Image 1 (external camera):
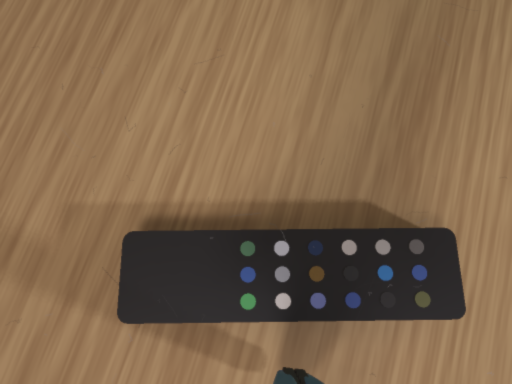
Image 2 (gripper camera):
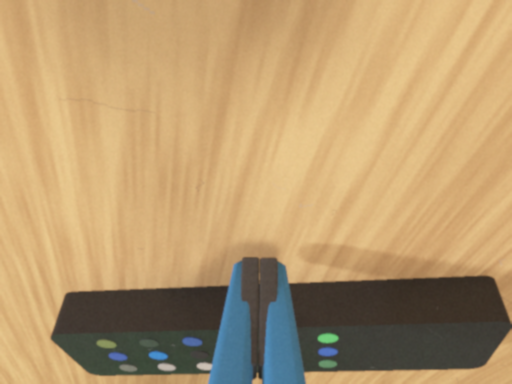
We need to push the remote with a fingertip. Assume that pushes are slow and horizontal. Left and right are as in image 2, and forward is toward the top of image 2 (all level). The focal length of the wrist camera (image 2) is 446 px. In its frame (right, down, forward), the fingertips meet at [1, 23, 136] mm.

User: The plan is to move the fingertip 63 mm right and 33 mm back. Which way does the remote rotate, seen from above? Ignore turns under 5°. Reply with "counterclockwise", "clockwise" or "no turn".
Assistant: clockwise
